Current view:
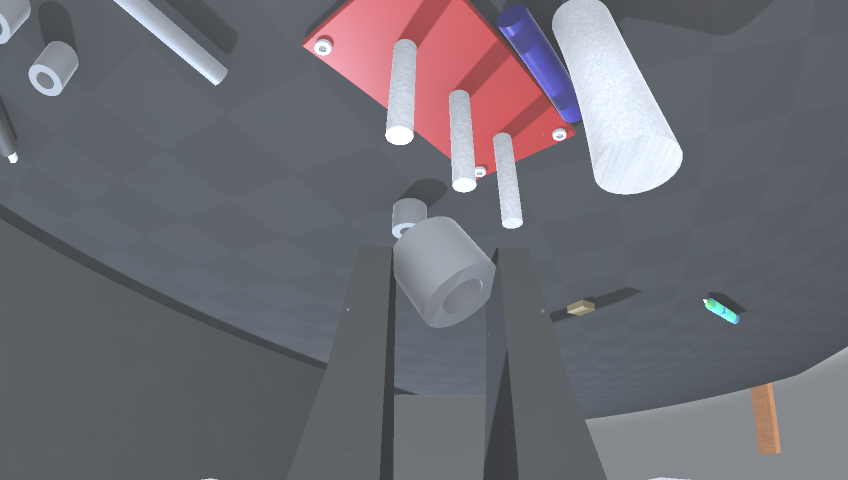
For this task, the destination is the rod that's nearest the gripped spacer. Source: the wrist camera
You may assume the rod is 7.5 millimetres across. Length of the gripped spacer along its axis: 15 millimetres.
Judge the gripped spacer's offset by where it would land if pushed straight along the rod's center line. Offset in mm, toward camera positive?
4.1 mm

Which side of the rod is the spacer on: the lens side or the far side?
the lens side

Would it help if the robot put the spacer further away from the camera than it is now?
Yes

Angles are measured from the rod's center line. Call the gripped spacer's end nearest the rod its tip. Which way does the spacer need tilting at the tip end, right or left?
Right

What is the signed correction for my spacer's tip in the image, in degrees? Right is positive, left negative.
29.7°

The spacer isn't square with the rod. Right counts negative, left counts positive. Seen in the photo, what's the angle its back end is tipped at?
-29.7°

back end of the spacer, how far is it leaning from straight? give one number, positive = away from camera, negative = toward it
-16.9°

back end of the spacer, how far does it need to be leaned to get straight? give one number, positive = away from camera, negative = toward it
+16.9°

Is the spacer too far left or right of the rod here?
right

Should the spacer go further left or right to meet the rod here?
left

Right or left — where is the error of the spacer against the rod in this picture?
Right
